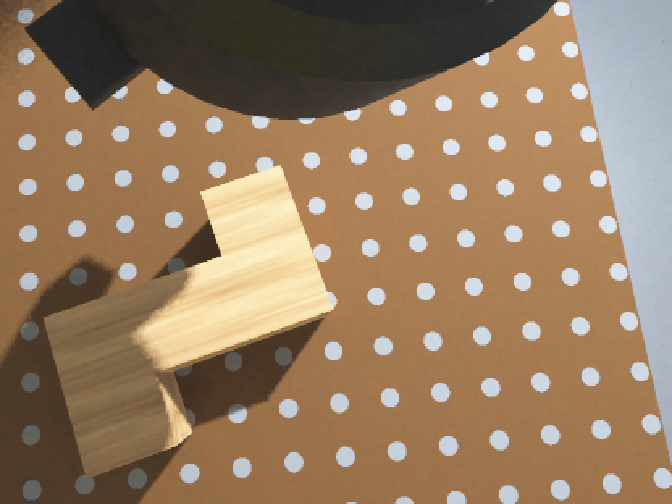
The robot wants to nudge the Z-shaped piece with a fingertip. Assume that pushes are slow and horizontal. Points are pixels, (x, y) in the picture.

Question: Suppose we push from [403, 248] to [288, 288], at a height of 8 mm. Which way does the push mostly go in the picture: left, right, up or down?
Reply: left

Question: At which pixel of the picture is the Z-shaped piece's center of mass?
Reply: [196, 317]

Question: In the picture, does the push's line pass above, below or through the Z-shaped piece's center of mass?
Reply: Through it

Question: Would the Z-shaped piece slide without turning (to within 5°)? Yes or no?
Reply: Yes
